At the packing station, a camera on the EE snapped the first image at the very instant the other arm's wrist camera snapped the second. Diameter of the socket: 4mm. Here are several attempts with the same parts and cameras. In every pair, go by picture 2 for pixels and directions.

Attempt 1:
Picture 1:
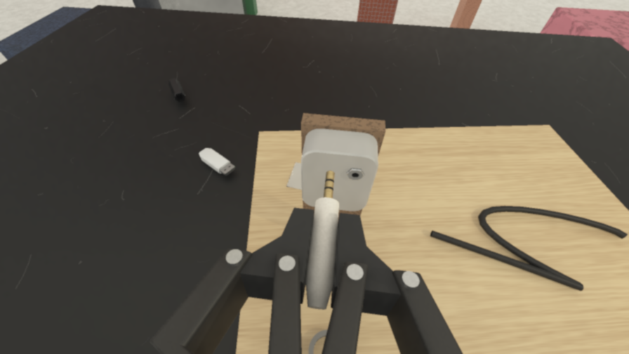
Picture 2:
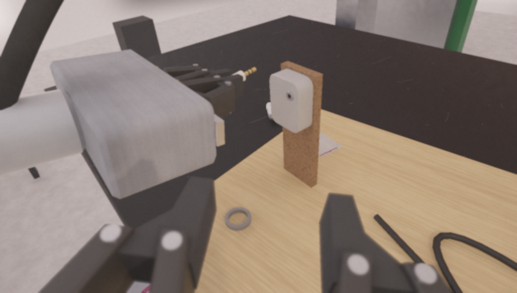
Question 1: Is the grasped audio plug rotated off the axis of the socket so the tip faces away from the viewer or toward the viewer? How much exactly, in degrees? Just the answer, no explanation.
3 deg toward
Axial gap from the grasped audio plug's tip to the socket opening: 2.58 cm

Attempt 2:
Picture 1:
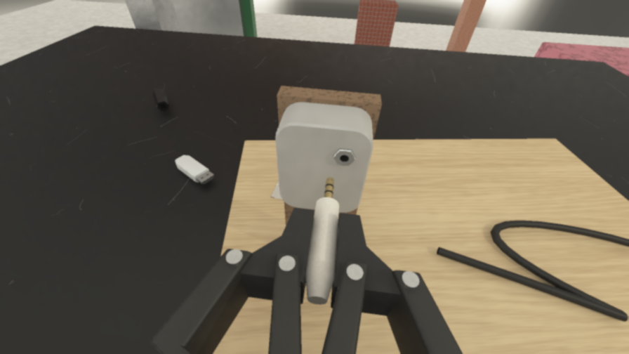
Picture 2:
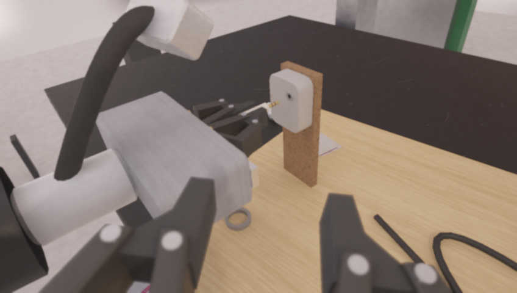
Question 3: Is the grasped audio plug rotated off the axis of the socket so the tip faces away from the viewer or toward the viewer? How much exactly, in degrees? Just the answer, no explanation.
0 deg
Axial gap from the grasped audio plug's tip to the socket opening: 0.93 cm

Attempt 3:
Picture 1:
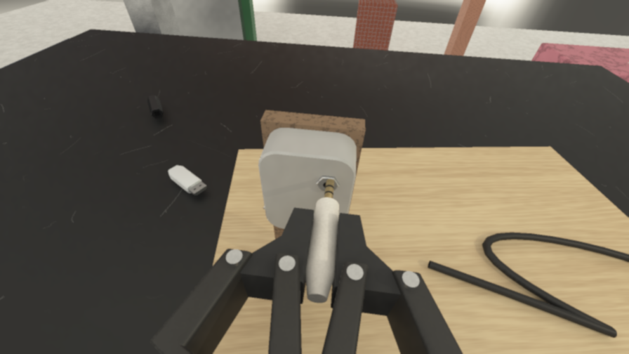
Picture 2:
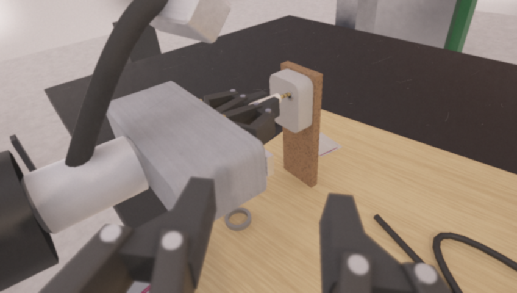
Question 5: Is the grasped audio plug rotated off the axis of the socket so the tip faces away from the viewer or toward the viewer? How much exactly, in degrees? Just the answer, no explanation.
1 deg away
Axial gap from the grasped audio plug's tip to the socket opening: 0.02 cm

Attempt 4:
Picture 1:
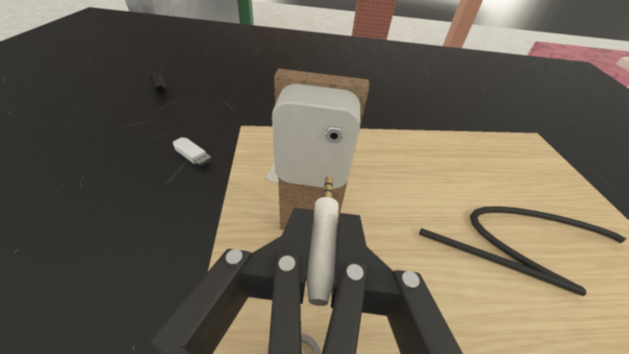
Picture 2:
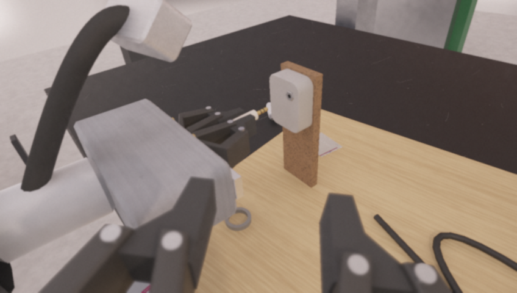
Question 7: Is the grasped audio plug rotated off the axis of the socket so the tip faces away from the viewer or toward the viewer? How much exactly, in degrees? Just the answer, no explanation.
0 deg
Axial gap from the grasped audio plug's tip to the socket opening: 2.62 cm
